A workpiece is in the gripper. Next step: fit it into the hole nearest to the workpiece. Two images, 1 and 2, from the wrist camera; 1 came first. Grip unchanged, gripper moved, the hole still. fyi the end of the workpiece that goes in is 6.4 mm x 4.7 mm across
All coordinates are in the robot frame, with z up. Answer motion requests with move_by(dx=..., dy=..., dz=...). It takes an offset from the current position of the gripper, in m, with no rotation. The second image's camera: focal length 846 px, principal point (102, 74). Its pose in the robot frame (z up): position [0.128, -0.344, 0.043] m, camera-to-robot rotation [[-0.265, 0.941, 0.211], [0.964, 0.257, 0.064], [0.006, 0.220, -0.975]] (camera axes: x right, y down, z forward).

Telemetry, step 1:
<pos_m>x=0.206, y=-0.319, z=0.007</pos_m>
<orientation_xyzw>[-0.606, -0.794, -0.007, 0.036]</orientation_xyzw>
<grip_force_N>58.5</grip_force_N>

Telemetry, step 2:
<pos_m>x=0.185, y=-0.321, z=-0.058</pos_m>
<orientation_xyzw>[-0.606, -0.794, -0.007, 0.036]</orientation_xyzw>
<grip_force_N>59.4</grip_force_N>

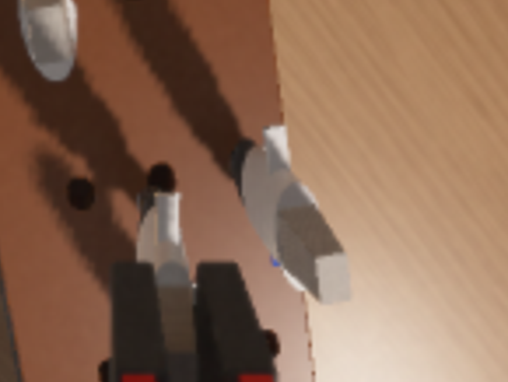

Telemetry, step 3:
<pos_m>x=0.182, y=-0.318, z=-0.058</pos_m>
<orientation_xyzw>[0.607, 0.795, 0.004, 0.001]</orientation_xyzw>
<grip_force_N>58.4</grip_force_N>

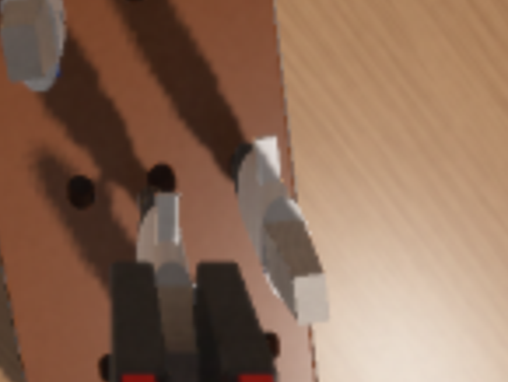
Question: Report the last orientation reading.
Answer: [0.607, 0.795, 0.004, 0.001]
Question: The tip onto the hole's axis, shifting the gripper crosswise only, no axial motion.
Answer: move_by(dx=-0.005, dy=0.001, dz=0.000)
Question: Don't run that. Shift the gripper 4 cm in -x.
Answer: move_by(dx=-0.040, dy=0.000, dz=0.000)
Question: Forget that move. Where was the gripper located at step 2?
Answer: x=0.185, y=-0.321, z=-0.058
